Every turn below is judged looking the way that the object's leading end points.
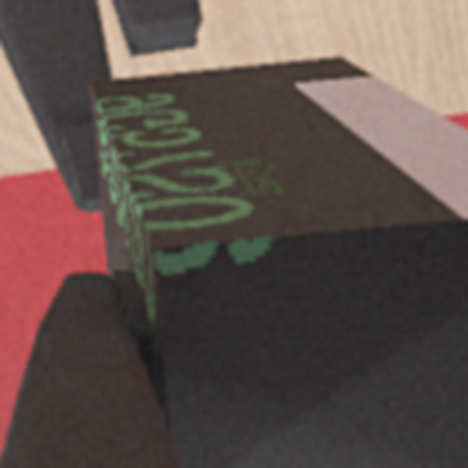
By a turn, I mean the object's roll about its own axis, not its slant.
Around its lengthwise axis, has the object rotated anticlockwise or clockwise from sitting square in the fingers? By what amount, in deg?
6 deg anticlockwise
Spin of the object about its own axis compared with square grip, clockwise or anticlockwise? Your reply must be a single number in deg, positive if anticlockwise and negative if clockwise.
6
